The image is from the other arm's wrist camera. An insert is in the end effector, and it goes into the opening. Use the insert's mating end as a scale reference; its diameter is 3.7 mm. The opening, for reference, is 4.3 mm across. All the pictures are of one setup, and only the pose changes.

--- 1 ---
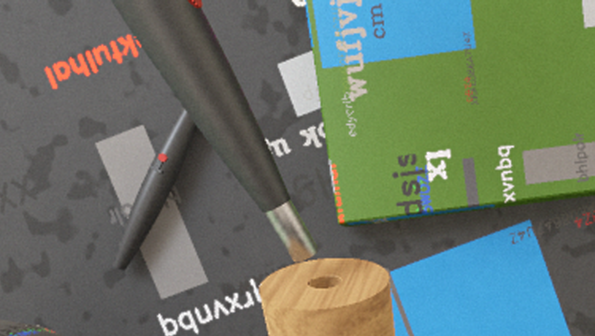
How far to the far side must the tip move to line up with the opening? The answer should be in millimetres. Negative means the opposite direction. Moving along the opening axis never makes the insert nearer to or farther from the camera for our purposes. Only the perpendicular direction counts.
-3.1
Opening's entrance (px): [325, 281]
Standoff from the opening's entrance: 2.8 mm

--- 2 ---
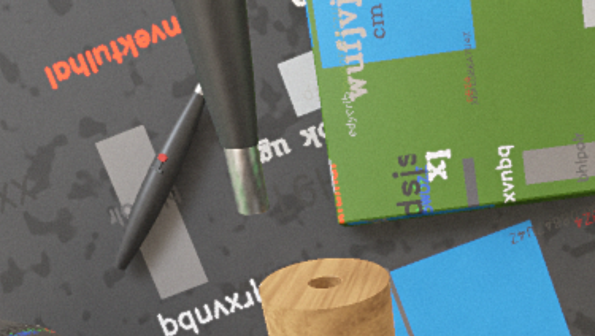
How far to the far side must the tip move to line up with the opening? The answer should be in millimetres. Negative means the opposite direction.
1.7
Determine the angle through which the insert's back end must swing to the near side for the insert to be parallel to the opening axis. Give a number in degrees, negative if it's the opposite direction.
0
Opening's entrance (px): [325, 281]
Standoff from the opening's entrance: 11.1 mm

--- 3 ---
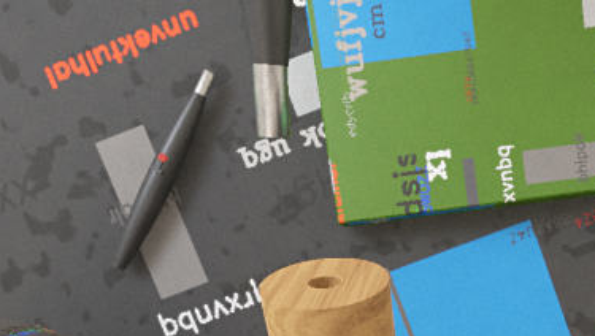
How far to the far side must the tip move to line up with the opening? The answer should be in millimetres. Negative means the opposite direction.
1.1
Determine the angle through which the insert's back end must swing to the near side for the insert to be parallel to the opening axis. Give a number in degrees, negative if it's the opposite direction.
8
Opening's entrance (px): [325, 281]
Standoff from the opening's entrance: 19.0 mm

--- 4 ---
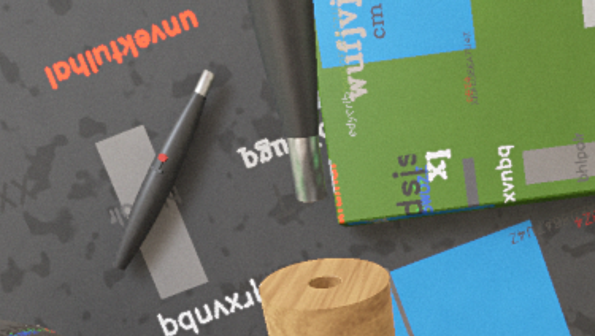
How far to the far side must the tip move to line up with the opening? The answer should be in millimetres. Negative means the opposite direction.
0.0
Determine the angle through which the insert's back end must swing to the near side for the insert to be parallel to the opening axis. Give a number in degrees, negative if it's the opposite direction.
0
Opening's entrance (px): [325, 281]
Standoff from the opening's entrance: 11.4 mm

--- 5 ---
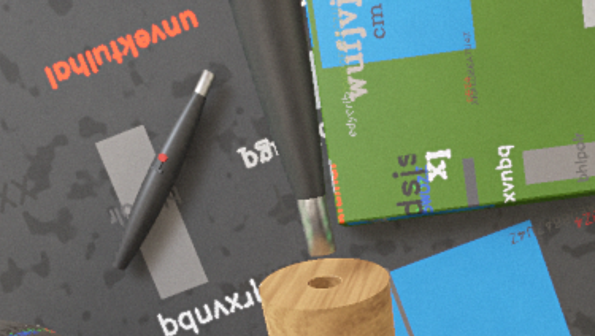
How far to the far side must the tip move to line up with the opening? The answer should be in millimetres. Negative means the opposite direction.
-3.0
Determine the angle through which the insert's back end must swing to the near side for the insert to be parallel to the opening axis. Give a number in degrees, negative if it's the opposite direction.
6
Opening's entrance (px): [325, 281]
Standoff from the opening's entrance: 3.0 mm

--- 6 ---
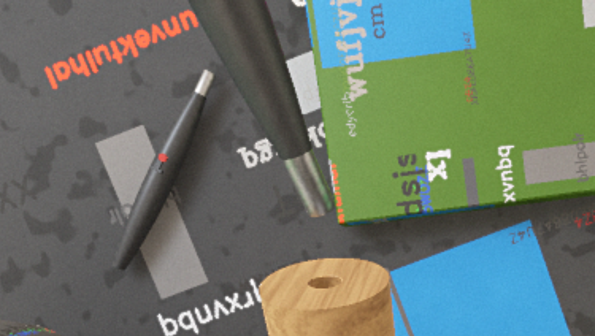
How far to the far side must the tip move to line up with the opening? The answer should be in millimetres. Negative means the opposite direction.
0.5
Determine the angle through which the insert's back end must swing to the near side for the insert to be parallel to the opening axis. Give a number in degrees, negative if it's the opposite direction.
-3
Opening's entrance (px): [325, 281]
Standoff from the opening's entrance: 9.8 mm

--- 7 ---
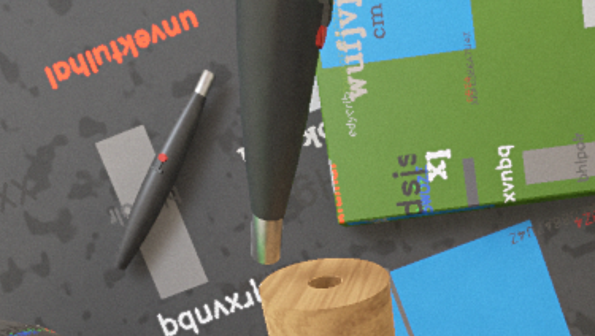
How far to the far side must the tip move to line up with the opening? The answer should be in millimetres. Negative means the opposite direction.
-3.1
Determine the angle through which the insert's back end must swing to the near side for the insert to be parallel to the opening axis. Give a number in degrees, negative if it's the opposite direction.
-24
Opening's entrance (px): [325, 281]
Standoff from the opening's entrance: 3.6 mm

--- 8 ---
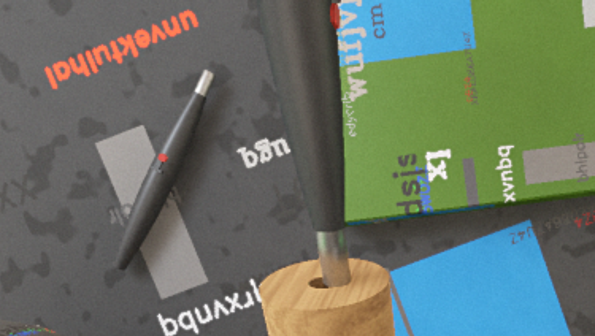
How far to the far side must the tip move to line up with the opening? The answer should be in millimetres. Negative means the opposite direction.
0.9
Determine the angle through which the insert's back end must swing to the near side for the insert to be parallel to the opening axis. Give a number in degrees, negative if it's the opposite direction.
0
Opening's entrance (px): [325, 281]
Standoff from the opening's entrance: 0.2 mm
